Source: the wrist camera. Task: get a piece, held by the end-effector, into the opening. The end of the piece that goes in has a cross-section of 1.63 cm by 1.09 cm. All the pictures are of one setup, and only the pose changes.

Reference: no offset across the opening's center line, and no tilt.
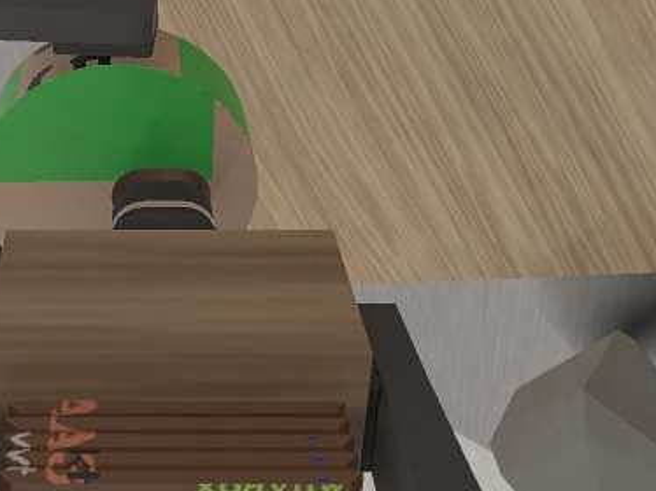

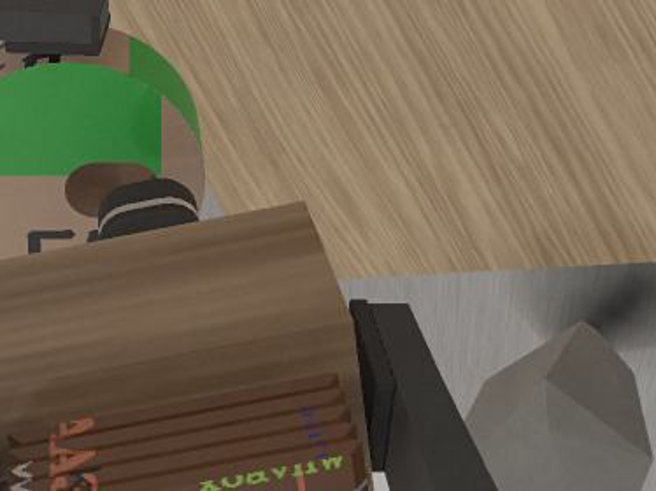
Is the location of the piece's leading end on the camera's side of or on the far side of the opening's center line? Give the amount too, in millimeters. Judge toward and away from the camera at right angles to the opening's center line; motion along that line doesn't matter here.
Camera's side, 2.2 mm
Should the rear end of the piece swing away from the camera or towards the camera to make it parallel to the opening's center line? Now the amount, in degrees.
0°
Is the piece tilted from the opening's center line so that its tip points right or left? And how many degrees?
Left, 4°
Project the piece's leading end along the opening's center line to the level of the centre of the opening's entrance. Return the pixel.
(145, 179)

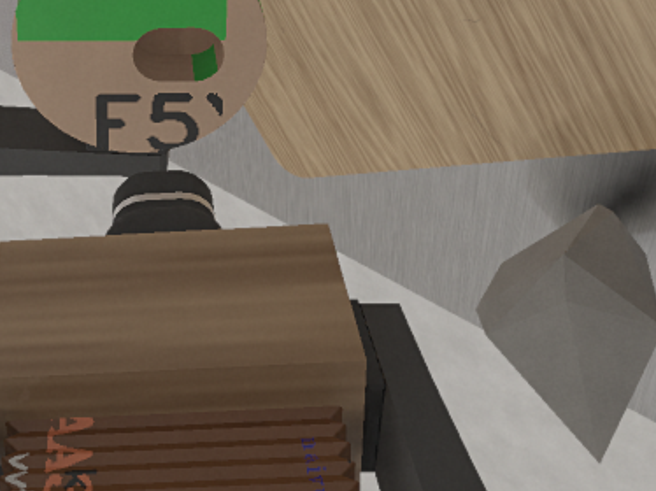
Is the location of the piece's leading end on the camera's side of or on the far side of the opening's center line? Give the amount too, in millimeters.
Far side, 11.1 mm
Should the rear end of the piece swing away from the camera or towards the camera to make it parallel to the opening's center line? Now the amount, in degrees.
0°
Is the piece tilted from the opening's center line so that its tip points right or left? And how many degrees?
0°
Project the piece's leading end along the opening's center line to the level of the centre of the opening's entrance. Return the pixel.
(157, 107)

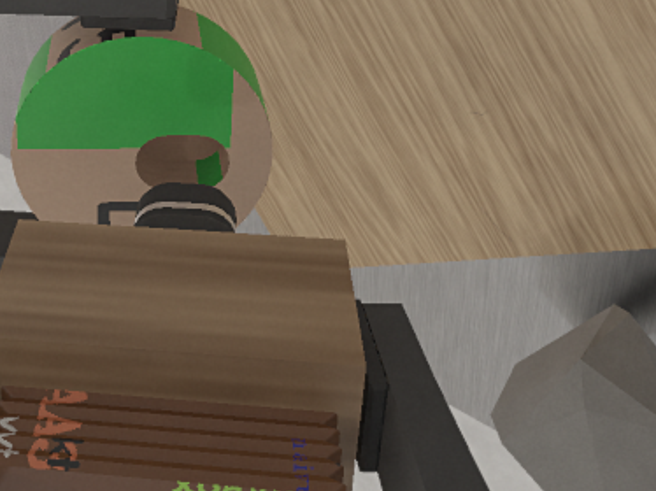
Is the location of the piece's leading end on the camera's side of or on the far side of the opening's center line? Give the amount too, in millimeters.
0.0 mm
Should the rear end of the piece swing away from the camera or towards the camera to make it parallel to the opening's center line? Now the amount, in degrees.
Away, 1°
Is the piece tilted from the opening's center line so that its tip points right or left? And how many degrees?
Right, 6°
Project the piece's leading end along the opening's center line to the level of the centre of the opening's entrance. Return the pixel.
(182, 163)

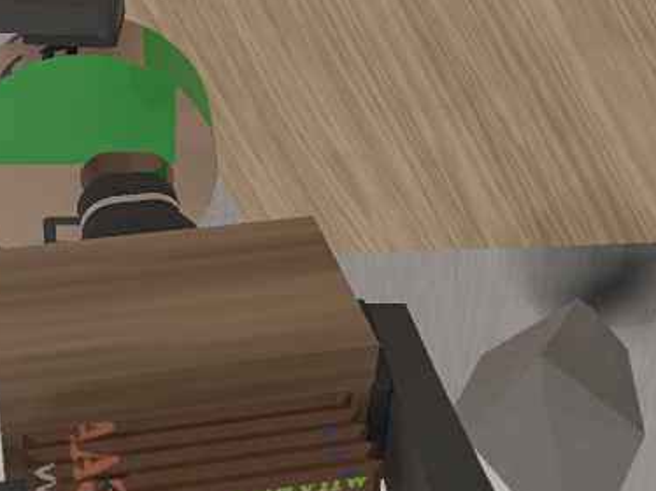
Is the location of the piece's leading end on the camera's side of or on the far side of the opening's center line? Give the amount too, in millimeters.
Camera's side, 4.9 mm
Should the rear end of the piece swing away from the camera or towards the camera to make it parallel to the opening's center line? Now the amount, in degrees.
Towards, 2°
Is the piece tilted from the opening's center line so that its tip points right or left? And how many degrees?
Left, 9°
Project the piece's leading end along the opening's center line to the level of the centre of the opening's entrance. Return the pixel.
(125, 155)

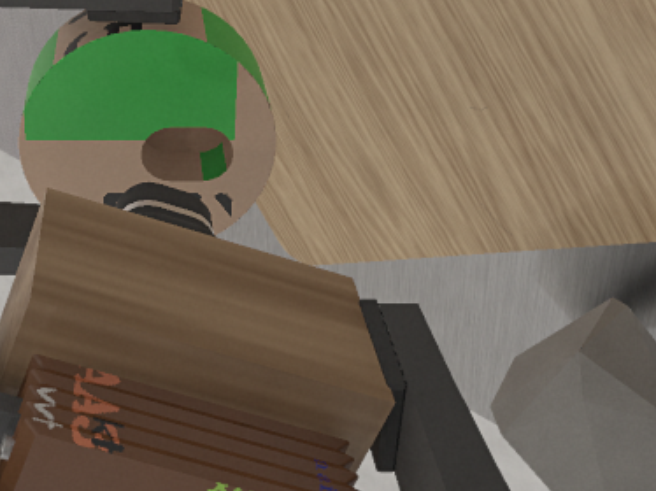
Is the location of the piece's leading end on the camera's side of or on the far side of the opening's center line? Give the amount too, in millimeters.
Far side, 0.1 mm
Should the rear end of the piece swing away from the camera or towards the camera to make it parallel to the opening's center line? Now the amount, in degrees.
Away, 2°
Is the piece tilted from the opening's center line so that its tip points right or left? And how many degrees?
0°
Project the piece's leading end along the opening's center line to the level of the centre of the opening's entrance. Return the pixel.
(159, 157)
